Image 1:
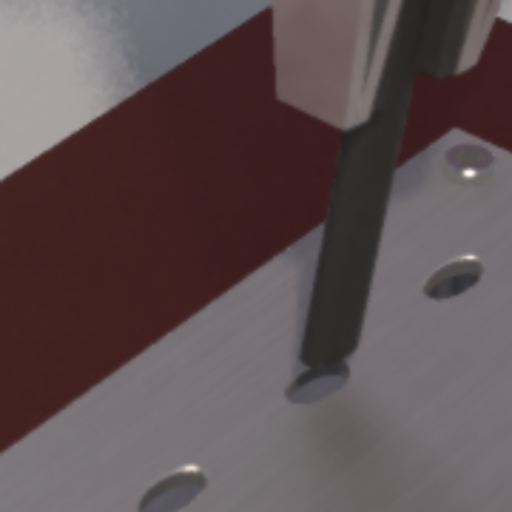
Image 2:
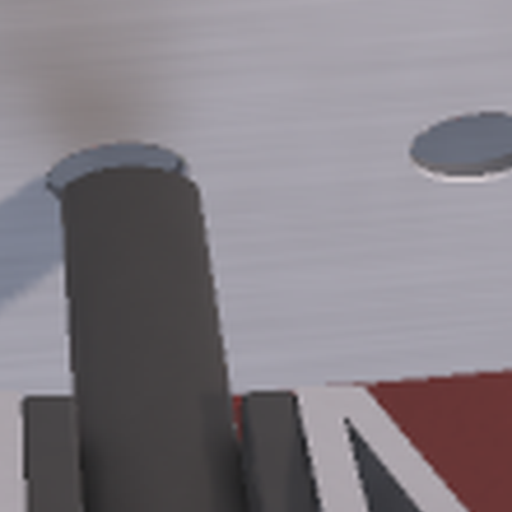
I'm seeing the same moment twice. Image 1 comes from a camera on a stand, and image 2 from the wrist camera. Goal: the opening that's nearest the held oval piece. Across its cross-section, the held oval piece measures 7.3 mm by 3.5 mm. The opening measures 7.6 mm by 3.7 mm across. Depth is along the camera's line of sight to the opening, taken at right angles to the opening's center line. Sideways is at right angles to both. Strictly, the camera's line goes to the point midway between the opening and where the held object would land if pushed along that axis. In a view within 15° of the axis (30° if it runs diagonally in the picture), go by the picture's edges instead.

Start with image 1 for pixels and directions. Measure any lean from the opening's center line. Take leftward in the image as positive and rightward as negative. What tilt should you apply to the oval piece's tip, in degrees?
-5°
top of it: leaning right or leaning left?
right
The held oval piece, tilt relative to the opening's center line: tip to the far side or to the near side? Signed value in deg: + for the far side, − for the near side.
-7
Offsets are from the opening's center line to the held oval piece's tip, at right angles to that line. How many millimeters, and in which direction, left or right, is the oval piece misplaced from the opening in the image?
0.7 mm, right
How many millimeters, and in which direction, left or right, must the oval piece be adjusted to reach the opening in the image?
0.7 mm, left
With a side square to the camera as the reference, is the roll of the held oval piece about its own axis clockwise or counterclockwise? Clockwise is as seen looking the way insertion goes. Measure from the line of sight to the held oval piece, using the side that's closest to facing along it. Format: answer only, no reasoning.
Clockwise
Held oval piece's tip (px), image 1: [328, 351]
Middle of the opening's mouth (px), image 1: [318, 380]
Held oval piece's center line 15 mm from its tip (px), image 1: [359, 199]
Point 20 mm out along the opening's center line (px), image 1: [335, 191]
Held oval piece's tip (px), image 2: [130, 194]
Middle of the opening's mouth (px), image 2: [116, 178]
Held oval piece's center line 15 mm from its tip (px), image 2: [145, 331]
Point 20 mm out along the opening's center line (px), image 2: [196, 360]
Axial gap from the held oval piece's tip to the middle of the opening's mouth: 3.6 mm
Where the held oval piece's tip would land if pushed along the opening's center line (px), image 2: [116, 164]
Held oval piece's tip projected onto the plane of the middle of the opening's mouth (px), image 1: [326, 384]
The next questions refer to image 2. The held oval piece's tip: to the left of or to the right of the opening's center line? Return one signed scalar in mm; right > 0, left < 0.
0.3
